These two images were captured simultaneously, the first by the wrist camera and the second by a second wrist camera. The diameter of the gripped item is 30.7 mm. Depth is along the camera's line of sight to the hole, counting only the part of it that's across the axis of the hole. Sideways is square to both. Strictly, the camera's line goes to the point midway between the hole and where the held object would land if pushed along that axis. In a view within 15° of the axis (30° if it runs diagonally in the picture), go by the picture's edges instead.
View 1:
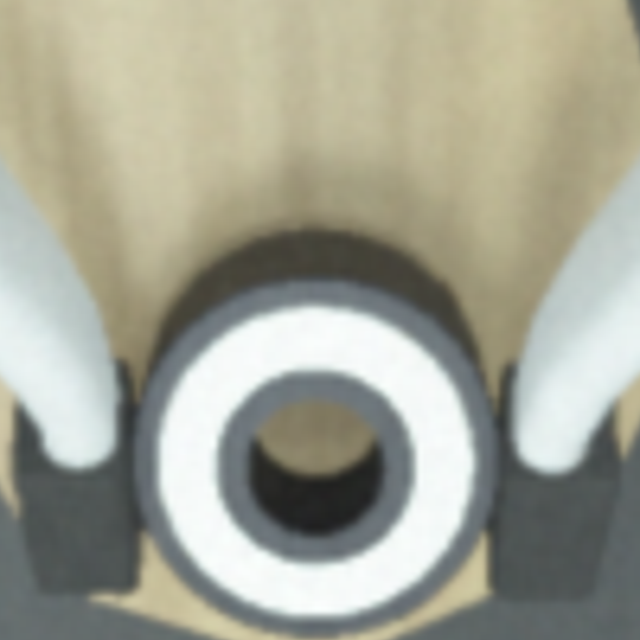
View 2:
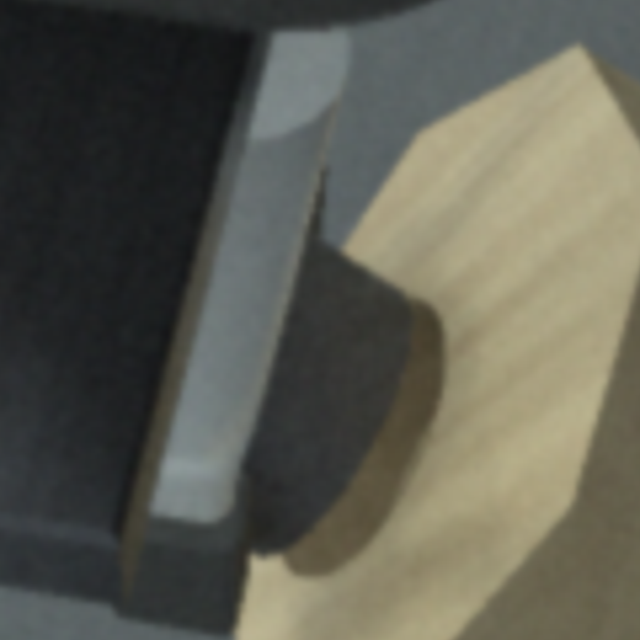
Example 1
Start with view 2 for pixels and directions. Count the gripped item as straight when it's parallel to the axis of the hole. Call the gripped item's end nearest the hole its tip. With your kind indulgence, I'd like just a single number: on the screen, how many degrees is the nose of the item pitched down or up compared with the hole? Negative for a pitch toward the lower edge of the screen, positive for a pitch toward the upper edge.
-4°
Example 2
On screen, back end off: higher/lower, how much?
Higher, 4°
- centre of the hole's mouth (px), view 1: (311, 394)
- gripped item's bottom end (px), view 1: (316, 409)
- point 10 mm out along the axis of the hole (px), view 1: (322, 431)
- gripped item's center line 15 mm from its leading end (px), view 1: (315, 469)
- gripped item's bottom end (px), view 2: (320, 423)
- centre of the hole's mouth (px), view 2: (354, 439)
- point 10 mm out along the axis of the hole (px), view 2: (275, 402)
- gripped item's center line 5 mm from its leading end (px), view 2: (281, 400)
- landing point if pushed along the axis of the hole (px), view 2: (355, 439)
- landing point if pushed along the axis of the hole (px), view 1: (311, 393)
